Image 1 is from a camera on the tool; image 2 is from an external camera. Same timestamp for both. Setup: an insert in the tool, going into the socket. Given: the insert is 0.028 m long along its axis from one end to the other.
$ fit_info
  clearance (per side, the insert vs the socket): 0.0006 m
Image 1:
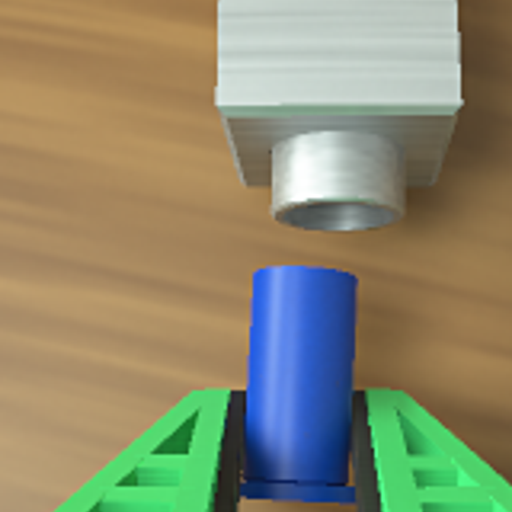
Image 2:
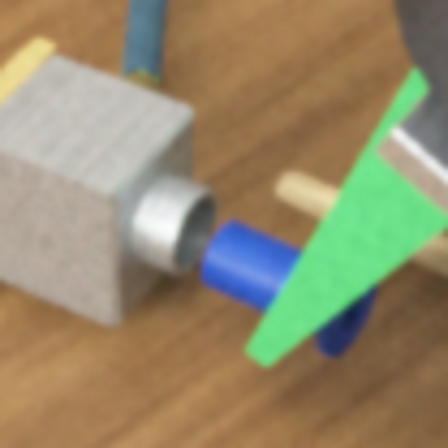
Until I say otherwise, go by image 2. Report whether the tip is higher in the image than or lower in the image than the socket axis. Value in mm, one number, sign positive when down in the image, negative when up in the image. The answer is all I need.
1.8

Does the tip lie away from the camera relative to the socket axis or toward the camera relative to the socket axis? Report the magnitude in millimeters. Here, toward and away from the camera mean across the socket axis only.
toward, 4.2 mm

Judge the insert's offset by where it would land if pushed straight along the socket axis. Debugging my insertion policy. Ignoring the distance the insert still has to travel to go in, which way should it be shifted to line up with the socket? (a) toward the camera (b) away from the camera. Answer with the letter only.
b

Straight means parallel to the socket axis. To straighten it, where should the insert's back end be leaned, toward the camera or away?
It should be leaned away from the camera.

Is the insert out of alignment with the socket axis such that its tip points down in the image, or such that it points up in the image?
up
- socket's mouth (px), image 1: x=338, y=217
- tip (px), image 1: x=305, y=276
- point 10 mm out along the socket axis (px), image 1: x=338, y=293
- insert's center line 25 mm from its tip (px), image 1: x=295, y=474
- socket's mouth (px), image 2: x=196, y=232
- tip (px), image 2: x=222, y=253
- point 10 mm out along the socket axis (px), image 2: x=242, y=251
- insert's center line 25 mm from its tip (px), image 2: x=336, y=306
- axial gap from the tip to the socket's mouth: 8.2 mm
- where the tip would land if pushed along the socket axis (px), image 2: x=184, y=238
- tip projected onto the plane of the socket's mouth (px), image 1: x=305, y=213
